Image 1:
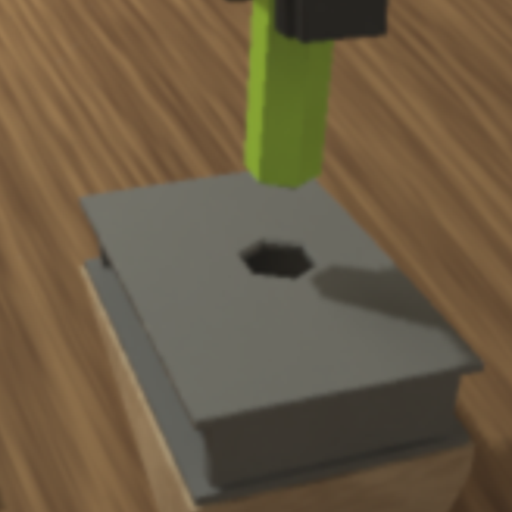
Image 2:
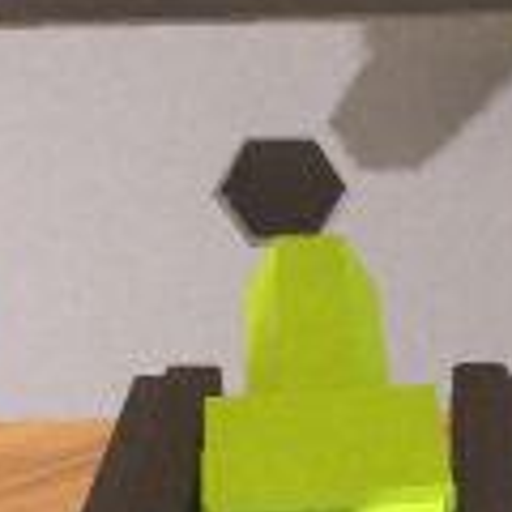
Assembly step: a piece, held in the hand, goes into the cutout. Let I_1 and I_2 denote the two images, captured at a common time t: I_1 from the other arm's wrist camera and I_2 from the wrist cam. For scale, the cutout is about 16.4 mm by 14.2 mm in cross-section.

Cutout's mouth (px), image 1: [279, 257]
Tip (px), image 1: [282, 173]
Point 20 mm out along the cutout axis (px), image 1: [282, 172]
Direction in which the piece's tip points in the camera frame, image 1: [0.00, 0.73, 0.68]
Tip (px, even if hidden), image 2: [310, 283]
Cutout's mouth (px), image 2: [283, 191]
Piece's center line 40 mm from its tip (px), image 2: [324, 471]
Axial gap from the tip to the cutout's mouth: 21.8 mm
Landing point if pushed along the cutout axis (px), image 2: [314, 202]
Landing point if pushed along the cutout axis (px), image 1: [278, 268]
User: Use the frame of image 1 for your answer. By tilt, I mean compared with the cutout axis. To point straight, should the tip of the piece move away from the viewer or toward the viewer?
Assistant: toward
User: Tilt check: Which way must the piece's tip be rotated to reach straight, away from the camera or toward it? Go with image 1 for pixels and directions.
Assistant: The tip must be rotated 2° toward the camera.
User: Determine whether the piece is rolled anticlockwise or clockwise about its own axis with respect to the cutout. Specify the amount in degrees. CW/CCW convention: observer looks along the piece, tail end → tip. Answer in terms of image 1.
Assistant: 0°
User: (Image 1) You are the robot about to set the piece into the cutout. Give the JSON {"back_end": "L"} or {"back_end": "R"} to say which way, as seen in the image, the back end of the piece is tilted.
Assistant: {"back_end": "R"}
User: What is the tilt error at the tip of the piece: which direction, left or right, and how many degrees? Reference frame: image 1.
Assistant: Left, 2°
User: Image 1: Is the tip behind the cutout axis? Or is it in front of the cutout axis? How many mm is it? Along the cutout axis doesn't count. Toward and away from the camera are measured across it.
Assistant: In front, 4.3 mm
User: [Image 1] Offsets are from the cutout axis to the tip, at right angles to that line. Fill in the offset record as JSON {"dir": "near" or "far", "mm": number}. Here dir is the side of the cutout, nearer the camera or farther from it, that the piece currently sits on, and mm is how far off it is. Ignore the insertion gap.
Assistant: {"dir": "near", "mm": 4.3}
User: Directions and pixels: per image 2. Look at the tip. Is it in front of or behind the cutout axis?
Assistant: Behind
